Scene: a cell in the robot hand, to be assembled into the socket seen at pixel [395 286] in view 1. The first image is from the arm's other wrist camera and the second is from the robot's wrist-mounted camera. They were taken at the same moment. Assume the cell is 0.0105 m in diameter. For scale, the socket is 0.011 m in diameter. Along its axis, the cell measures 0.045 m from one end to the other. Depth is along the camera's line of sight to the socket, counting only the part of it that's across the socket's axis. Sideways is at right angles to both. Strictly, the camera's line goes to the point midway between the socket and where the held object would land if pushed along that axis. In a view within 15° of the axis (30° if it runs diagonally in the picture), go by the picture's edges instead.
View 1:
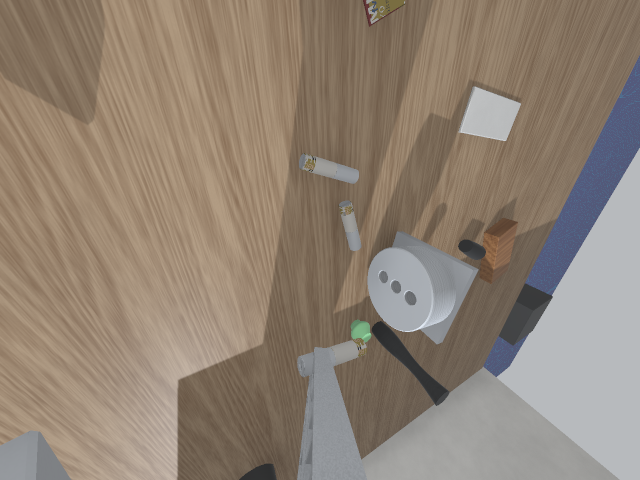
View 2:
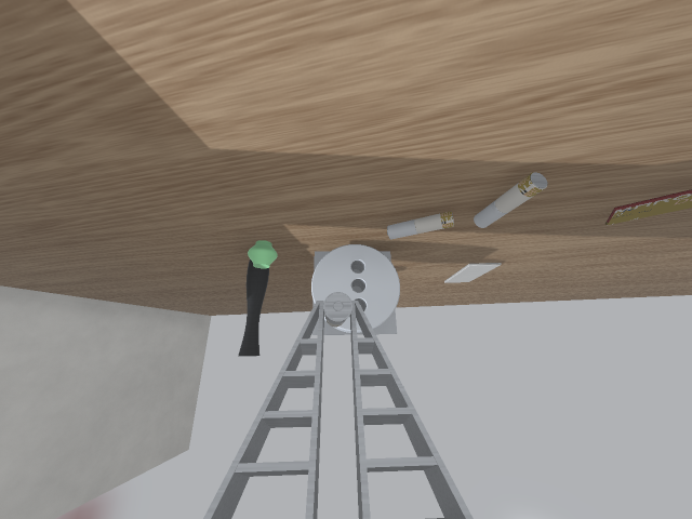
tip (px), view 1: (361, 346)
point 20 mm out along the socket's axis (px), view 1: (377, 290)
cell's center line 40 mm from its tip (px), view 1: (307, 364)
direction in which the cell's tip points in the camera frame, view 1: [0.86, -0.01, 0.51]
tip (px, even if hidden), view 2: (335, 316)
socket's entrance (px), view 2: (358, 285)
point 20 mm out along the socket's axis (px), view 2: (361, 278)
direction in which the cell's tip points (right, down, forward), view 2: [-0.06, 0.31, 0.95]
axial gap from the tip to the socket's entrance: 0.0532 m
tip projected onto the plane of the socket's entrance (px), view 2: (335, 324)
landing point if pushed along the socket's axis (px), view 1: (416, 328)

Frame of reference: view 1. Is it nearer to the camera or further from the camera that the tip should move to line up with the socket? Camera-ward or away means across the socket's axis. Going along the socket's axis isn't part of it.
further

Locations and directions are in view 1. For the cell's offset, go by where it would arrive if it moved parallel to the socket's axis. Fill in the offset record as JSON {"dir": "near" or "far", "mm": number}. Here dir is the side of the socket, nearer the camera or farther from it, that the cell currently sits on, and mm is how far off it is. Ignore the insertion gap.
{"dir": "near", "mm": 5.6}

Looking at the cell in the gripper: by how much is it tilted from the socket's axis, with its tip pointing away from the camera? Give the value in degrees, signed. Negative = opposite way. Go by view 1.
+2.1

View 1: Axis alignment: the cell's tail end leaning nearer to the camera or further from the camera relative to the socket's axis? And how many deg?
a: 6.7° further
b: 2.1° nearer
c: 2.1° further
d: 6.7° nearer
b

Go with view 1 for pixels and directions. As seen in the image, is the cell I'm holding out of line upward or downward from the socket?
downward

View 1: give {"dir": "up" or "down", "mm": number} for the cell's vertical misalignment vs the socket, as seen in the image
{"dir": "down", "mm": 33.8}

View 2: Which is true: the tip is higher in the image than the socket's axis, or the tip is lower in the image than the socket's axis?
lower

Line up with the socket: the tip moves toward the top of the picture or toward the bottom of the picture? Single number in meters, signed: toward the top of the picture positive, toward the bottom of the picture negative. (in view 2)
+0.0295
